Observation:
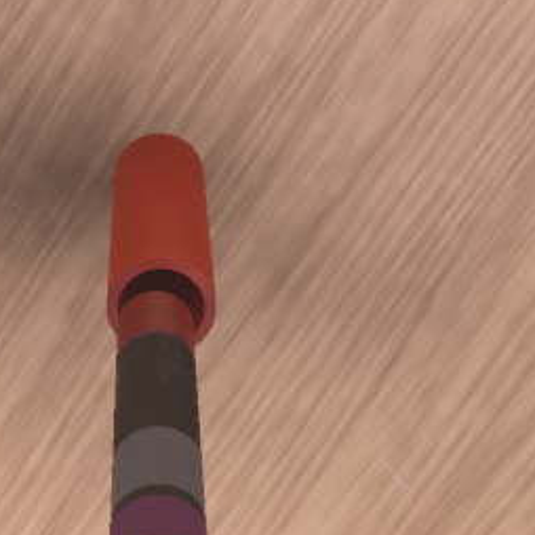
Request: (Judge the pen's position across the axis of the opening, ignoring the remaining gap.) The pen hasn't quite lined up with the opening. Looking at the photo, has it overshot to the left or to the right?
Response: It has overshot to the left.
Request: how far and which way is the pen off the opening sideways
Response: 0.9 mm left
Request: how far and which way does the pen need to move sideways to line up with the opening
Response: 0.9 mm right
